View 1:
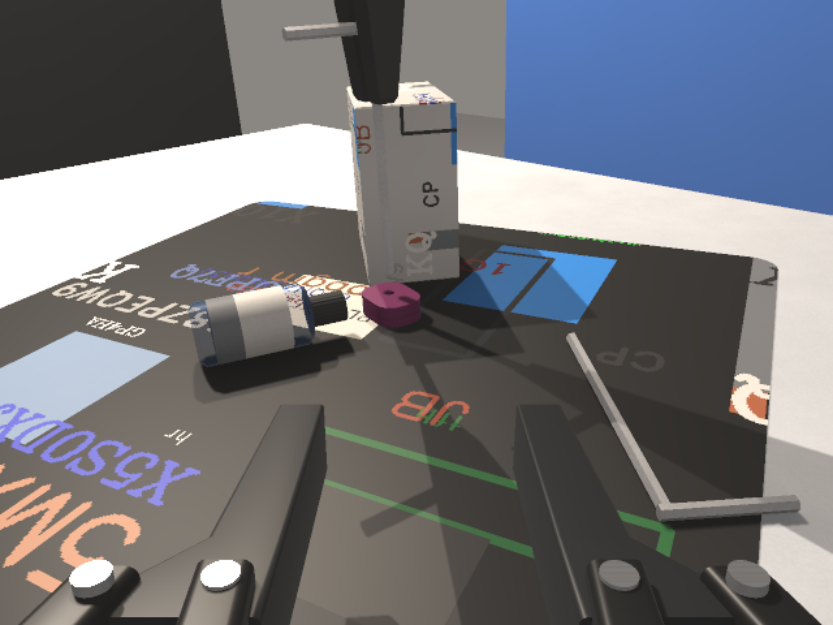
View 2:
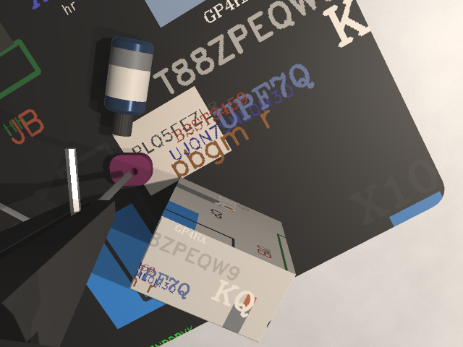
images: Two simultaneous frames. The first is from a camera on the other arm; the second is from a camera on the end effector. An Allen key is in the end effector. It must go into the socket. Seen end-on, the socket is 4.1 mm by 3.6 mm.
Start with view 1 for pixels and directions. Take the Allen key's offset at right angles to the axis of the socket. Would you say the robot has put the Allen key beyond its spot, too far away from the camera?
No
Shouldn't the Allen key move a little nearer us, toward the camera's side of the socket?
No
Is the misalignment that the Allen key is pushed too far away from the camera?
No
